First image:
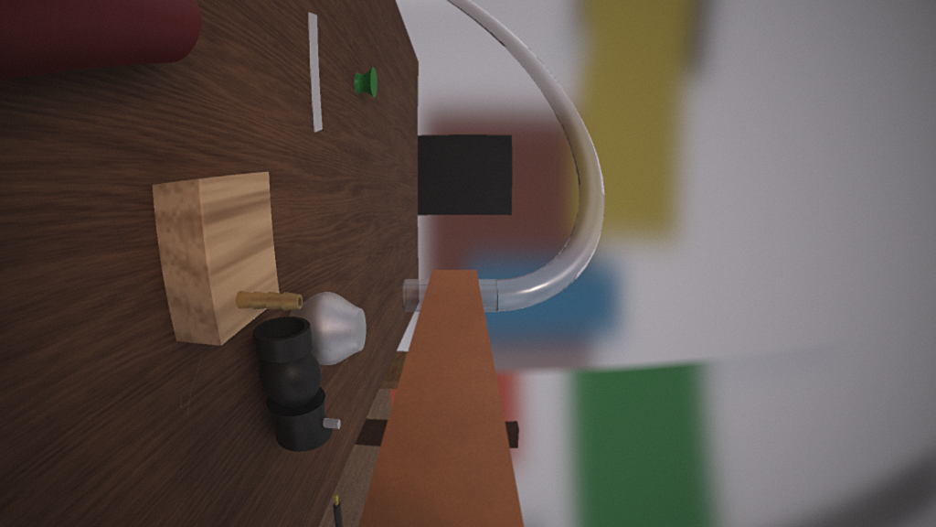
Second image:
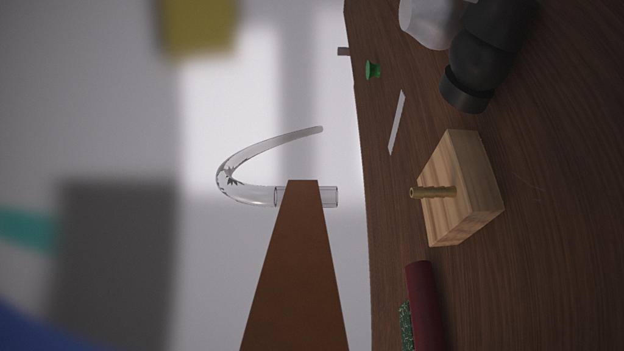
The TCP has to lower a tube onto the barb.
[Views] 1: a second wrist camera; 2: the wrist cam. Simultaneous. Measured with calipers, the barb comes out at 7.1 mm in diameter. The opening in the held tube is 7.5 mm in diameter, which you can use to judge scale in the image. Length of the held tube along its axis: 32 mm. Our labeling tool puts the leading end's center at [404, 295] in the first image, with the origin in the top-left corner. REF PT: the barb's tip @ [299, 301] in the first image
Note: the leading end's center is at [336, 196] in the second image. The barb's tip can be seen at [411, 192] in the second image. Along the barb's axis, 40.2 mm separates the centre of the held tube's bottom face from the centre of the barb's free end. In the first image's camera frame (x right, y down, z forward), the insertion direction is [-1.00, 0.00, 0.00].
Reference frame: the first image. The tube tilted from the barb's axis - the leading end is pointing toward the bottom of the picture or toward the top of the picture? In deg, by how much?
0 degrees
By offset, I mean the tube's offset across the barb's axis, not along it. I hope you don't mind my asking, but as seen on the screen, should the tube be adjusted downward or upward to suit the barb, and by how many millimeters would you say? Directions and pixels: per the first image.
Downward, 2.9 mm
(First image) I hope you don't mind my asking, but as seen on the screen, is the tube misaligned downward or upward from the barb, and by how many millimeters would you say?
Upward, 2.9 mm
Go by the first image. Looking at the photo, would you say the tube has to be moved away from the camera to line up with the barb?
Yes
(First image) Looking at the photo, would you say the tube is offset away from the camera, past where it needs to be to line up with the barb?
No
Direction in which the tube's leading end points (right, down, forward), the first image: [-1.00, 0.00, 0.00]
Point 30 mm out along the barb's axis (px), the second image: [357, 193]
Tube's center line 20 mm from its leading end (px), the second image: [298, 196]
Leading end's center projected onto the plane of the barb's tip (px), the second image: [409, 196]
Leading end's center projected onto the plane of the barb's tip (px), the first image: [298, 293]
